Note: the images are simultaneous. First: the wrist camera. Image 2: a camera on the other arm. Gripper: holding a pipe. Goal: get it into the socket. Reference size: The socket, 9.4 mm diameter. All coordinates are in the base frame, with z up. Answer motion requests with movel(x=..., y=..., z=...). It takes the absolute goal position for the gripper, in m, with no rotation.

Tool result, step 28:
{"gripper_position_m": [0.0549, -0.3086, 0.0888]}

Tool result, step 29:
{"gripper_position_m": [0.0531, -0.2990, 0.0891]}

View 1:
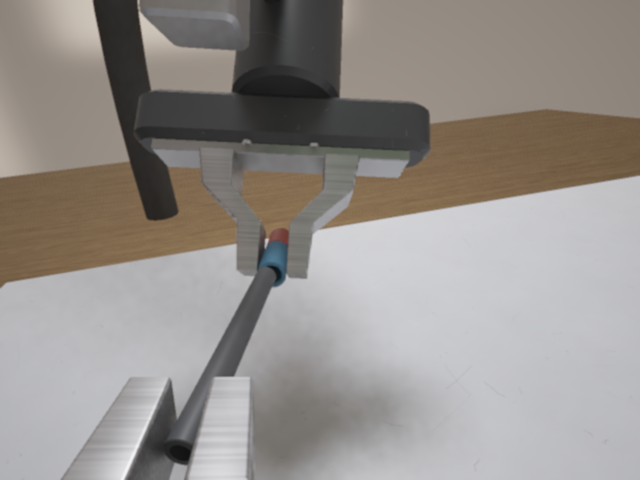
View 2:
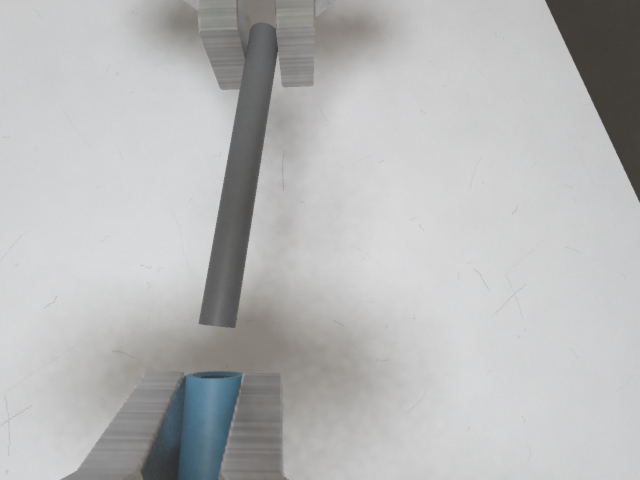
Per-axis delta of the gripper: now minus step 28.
[-0.0018, 0.0096, 0.0003]
